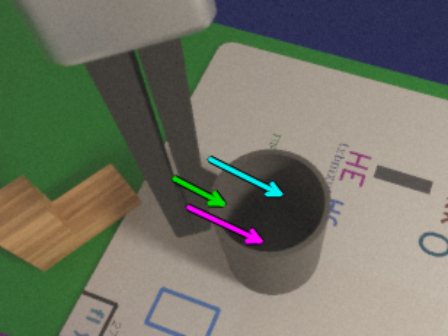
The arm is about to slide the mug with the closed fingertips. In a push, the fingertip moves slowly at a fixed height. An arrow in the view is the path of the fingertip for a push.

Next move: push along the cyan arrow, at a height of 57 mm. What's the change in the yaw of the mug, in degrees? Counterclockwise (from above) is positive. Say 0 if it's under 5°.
-32
